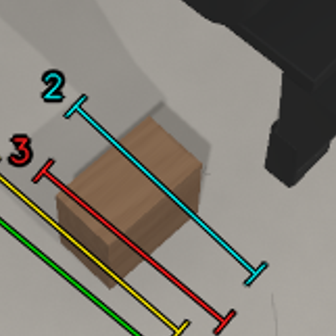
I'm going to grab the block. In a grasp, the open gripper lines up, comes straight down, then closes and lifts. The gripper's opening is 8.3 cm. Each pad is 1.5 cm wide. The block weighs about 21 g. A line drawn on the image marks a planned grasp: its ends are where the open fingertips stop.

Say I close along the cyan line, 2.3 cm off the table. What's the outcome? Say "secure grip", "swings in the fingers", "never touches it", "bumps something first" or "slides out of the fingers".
secure grip
